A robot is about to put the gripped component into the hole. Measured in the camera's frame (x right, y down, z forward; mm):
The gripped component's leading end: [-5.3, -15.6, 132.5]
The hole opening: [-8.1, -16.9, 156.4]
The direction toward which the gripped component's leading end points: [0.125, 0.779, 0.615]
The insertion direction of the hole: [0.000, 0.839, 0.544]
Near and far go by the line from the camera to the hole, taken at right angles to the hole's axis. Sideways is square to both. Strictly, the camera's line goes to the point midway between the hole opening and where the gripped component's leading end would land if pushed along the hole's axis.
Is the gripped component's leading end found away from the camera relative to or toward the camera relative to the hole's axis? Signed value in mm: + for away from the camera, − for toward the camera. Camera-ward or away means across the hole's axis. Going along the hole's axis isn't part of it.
-20.9

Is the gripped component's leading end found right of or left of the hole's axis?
right

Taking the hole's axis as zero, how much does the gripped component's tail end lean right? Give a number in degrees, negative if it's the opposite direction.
-7.4

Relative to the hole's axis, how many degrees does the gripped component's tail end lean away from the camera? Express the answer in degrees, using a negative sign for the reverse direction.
-5.0
